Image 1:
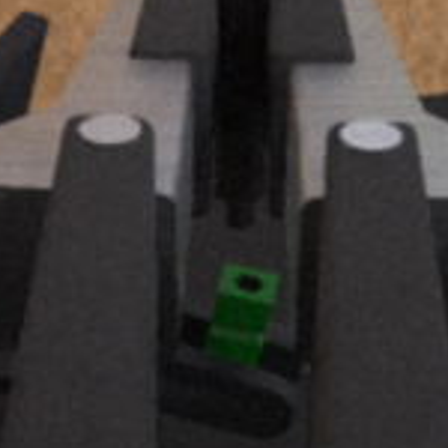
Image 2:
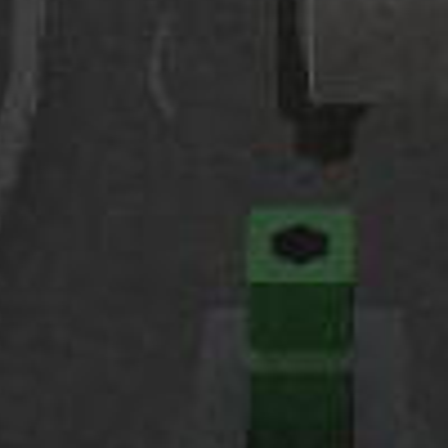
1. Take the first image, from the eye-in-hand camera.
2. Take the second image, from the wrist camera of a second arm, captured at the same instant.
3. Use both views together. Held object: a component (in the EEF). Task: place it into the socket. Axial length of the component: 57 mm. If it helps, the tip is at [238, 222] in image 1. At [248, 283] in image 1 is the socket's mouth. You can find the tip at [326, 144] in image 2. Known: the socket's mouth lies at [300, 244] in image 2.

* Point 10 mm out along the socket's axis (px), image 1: [263, 221]
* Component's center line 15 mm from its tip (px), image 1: [240, 115]
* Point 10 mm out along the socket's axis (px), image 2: [298, 116]
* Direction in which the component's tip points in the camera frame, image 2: [-0.01, 0.79, 0.61]
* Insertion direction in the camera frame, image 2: [0.00, 0.88, 0.48]
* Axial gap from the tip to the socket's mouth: 10 mm
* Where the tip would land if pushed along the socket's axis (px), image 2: [327, 276]
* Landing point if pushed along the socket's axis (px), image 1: [224, 285]
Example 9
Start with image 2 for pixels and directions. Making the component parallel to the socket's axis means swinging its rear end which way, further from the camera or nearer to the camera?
Further
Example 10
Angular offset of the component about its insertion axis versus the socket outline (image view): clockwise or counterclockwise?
clockwise
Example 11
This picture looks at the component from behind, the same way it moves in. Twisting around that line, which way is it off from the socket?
Clockwise.
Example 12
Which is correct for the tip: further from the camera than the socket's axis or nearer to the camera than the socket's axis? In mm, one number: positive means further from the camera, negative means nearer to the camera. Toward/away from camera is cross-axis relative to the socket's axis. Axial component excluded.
-3
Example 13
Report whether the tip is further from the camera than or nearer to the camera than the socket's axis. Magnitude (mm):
Nearer, 3 mm
